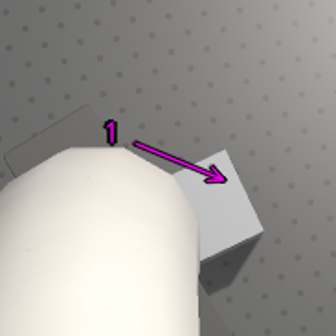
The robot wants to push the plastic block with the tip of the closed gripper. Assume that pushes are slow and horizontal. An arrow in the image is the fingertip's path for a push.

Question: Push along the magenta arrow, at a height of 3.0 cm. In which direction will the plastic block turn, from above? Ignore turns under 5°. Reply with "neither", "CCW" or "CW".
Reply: CW
